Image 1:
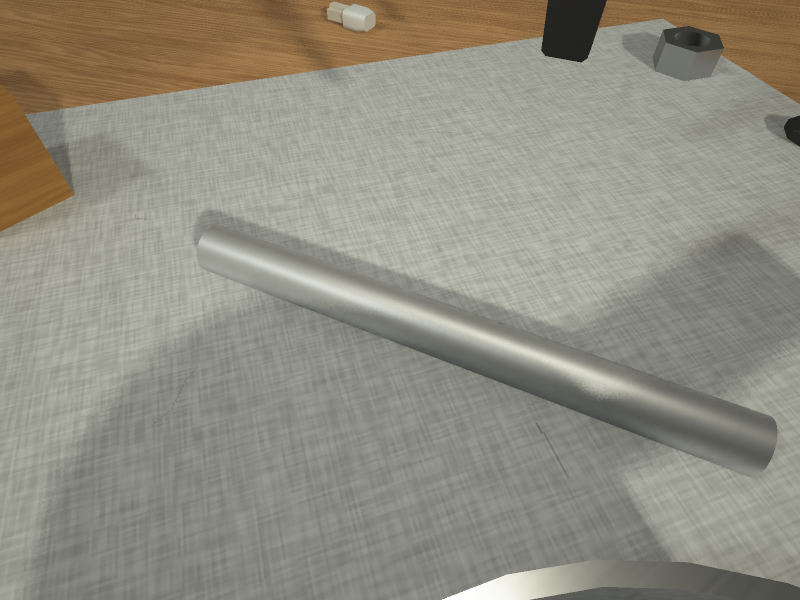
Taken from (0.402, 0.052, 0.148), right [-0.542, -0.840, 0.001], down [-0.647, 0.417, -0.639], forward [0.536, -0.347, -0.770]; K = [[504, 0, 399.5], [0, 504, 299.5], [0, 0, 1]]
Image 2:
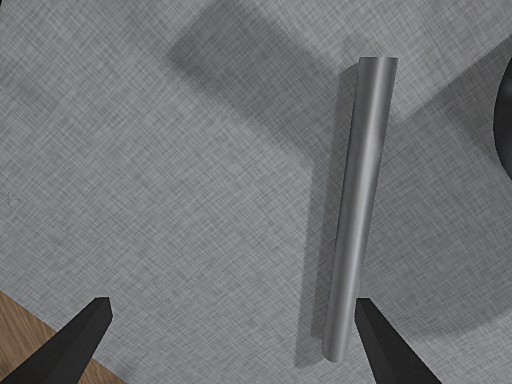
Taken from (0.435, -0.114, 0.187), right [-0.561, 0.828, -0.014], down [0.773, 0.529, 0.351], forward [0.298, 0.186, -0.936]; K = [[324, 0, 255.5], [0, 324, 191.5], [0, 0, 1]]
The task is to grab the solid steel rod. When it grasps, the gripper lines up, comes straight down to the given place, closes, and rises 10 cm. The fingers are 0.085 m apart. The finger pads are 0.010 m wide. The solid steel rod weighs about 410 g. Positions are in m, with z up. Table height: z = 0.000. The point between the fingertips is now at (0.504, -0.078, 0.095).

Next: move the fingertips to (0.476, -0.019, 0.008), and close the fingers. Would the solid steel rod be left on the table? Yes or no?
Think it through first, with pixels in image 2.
Open fingertips: (280, 222) and (421, 222)
Their height above the table: 0.008 m
Way in: clear.
The fingers overlap it by 0.011 m from their tips.
Width at the pads: 0.018 m
Once gripped, the pads press on it head-on.
Weight: about 410 g
Center of mass: (352, 230), 0.005 m horizontally from the middle of where it's gripped
The pads can hold that.
Answer: No
